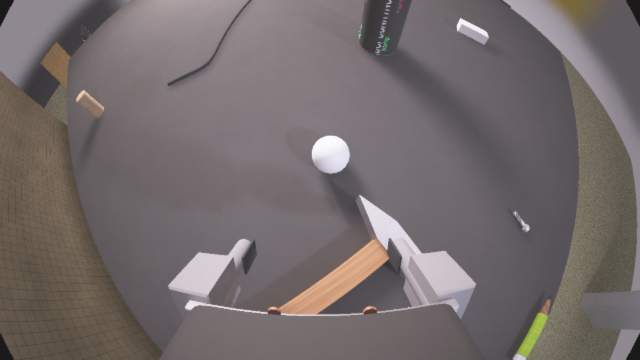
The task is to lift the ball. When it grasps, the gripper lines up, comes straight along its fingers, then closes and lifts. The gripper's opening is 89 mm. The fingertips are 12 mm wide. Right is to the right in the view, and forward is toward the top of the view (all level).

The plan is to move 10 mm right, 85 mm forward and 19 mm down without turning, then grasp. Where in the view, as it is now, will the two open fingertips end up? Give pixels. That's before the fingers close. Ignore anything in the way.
[280, 145] and [384, 145]

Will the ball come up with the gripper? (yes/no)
yes

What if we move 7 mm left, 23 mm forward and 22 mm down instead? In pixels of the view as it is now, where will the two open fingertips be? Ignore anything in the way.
[256, 218] and [369, 218]
